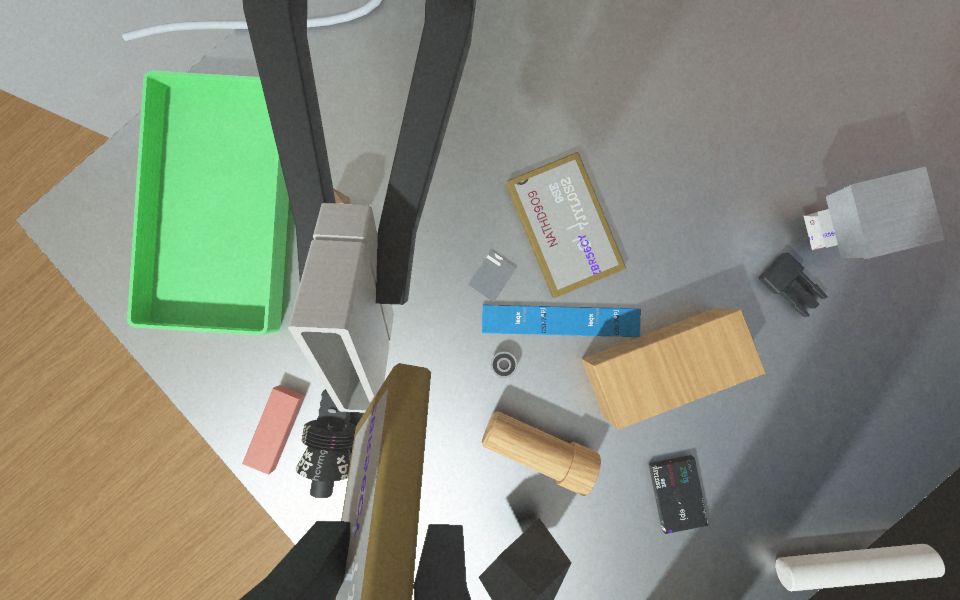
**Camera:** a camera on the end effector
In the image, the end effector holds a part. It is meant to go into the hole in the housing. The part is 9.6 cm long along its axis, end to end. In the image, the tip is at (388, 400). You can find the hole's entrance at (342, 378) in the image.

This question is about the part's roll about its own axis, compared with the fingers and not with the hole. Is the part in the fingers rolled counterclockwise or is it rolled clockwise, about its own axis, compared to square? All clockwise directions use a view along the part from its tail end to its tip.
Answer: clockwise

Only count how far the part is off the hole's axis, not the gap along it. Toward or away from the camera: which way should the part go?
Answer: Away from the camera

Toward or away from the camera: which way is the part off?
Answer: Toward the camera

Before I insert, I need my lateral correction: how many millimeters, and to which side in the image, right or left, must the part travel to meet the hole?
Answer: 14.2 mm, left

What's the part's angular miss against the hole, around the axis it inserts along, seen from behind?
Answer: 19 degrees clockwise

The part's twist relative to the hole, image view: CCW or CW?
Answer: CW
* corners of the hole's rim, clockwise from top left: (299, 331), (339, 333), (373, 410), (344, 409)
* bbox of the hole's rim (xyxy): [299, 331, 373, 410]
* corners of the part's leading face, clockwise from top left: (398, 362), (427, 367), (380, 427), (359, 424)
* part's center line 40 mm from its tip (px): (368, 555)
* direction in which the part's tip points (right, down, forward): [0.03, -0.86, 0.51]
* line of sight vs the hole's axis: 69 degrees
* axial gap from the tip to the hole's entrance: 0.74 cm
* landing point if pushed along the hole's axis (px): (391, 376)
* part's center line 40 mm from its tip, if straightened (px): (367, 555)
